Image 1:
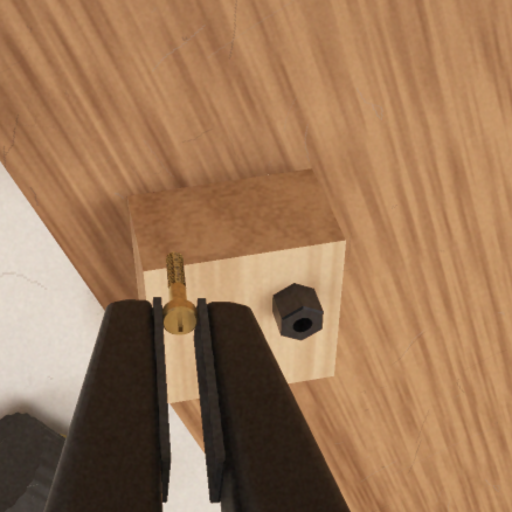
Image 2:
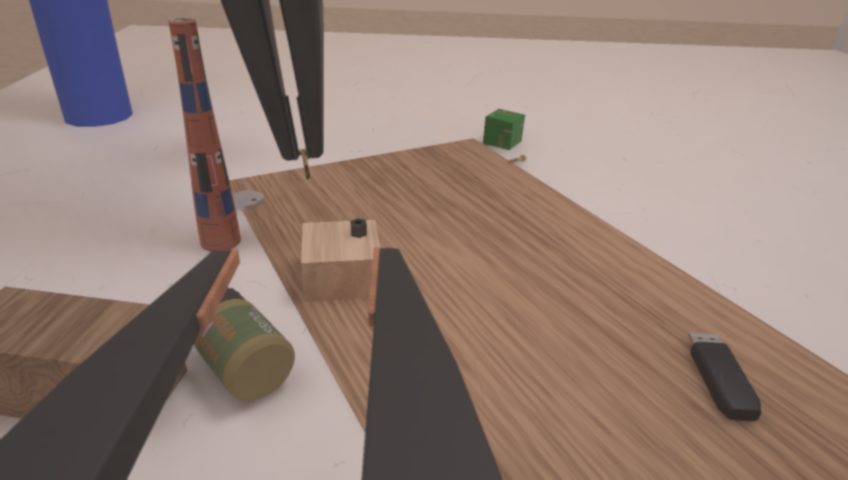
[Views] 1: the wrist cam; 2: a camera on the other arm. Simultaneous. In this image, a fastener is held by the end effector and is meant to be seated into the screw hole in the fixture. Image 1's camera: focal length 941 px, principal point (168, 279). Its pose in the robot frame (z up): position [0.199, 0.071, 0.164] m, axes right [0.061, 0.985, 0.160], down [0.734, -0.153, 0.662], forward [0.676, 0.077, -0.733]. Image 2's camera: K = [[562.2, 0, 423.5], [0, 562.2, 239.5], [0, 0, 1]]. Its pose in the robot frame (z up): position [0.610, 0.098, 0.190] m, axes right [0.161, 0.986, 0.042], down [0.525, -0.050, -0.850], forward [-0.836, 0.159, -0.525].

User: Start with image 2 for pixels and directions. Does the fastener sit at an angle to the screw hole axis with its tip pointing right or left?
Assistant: Right

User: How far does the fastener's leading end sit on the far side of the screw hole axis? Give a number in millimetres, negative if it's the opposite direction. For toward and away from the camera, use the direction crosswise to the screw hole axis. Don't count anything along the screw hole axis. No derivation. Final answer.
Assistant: 33.4

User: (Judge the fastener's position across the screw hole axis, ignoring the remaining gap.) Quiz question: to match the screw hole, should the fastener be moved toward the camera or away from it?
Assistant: Toward it

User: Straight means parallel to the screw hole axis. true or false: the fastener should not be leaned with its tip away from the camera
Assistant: false

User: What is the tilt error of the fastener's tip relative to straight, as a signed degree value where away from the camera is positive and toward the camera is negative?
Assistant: -7°
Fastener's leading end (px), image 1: (174, 258)
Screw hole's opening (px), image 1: (302, 325)
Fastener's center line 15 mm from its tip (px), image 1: (179, 312)
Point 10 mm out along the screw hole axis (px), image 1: (315, 360)
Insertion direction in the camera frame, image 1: [-0.16, -0.66, 0.73]
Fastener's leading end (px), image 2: (308, 179)
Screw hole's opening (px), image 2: (358, 222)
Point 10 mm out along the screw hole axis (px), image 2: (358, 206)
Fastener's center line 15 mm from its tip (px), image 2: (303, 154)
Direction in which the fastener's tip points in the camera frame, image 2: [0.09, 0.90, 0.44]
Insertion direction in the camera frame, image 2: [-0.04, 0.85, 0.53]
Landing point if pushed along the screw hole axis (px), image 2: (309, 196)
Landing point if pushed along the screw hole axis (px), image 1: (164, 218)

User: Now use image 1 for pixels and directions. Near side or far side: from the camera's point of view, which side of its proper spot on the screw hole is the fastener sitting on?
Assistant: Near side

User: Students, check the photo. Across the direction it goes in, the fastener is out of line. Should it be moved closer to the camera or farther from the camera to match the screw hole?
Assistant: Farther
